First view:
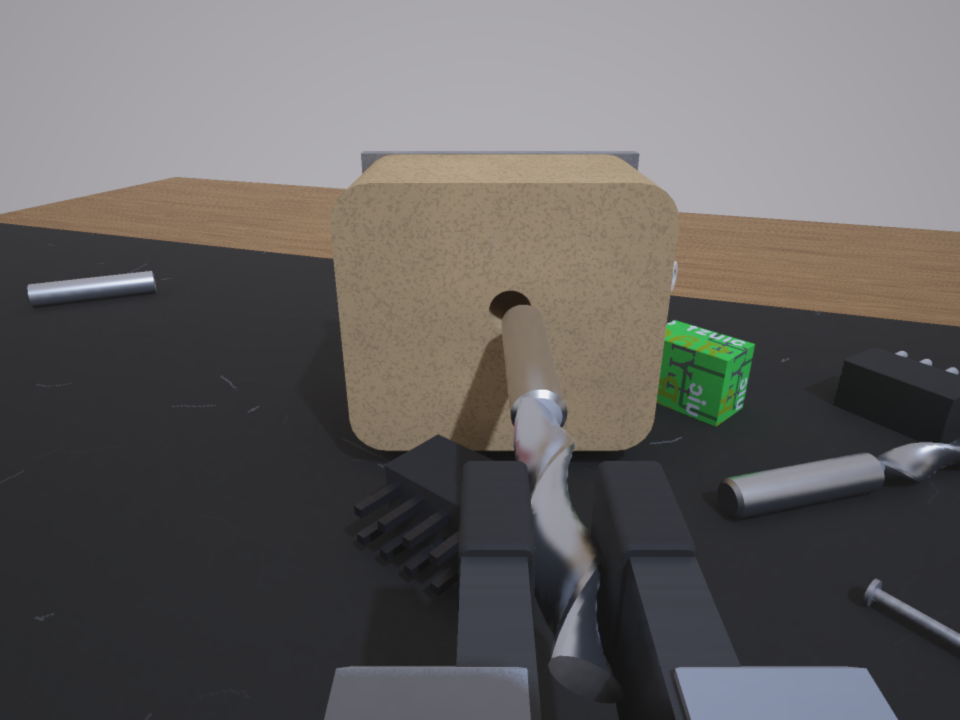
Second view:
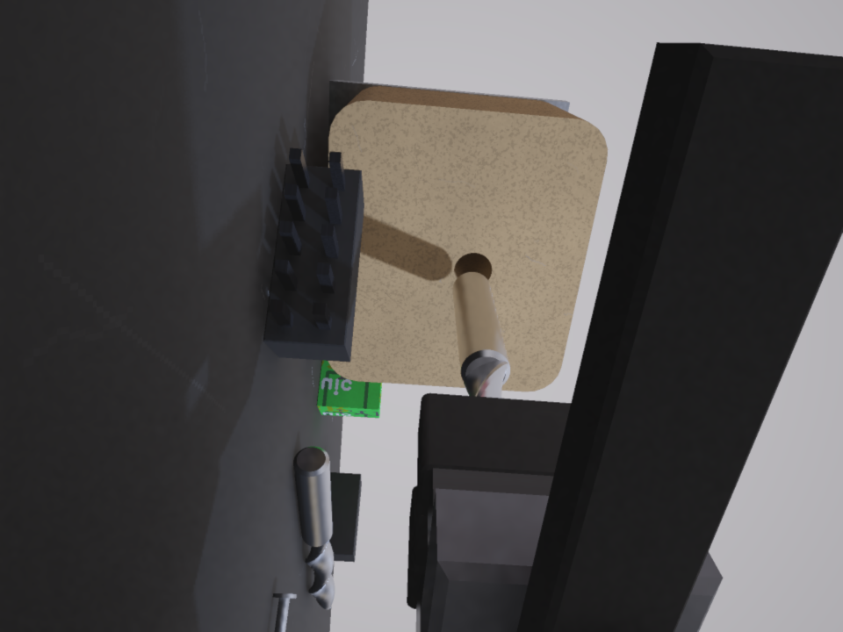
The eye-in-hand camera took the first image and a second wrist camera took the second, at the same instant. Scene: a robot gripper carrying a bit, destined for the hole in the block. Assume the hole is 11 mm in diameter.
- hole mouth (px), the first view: (510, 311)
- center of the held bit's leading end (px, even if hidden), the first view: (522, 323)
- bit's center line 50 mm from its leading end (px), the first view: (542, 433)
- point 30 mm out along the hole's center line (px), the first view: (515, 361)
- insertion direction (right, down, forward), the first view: [0.00, -0.42, 0.91]
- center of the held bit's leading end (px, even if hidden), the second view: (471, 288)
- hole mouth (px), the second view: (473, 270)
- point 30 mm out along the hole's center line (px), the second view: (484, 316)
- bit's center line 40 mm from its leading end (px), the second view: (483, 362)
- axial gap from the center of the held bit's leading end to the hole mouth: 6.4 mm
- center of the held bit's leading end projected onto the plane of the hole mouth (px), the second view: (469, 279)
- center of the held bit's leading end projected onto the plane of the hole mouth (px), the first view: (521, 313)

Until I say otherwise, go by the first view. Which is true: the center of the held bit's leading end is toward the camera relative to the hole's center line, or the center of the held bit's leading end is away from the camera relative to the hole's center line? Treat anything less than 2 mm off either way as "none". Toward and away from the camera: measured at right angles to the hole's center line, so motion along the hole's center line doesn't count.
none

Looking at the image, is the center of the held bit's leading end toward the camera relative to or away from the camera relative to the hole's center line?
away

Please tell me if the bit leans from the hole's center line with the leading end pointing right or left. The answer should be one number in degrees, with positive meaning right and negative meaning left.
-1

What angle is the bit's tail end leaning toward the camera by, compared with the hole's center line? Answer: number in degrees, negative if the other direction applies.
-1

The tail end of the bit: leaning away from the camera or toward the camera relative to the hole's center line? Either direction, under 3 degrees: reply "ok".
ok

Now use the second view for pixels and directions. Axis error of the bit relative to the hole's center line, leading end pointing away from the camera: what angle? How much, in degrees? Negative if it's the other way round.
0
